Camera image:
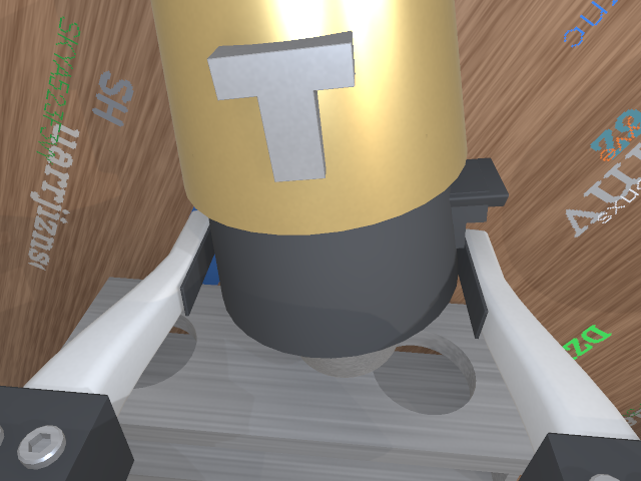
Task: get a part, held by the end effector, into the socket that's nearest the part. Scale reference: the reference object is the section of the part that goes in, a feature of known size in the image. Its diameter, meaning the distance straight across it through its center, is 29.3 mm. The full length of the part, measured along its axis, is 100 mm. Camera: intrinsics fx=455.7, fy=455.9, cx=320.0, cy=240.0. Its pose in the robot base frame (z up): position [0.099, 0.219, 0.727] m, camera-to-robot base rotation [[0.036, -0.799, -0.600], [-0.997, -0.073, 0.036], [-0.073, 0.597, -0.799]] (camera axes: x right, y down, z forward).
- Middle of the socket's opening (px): [423, 368]
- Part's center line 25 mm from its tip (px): [337, 269]
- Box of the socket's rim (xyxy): [372, 329, 475, 415]
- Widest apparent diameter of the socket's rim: 107 px
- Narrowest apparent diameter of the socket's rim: 80 px
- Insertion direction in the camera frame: [-0.04, 0.80, 0.60]
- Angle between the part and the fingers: 90°
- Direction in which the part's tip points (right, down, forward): [0.12, 0.80, 0.59]
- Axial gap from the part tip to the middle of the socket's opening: 9.0 mm
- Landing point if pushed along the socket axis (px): [344, 356]
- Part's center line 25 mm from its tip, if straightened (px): [353, 269]

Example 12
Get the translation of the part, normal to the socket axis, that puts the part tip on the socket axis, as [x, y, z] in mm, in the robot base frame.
[0.0, -22.9, 1.9]

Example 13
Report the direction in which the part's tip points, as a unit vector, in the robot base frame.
[-0.99, -0.16, -0.01]

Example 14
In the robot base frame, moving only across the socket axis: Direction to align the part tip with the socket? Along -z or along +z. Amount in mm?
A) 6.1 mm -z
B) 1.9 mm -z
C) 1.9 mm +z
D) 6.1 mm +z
C

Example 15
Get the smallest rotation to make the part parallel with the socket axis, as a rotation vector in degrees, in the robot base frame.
[0, 0, -9]

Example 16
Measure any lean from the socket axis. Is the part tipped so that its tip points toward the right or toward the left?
Its tip points toward the right.
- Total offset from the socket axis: 23.0 mm
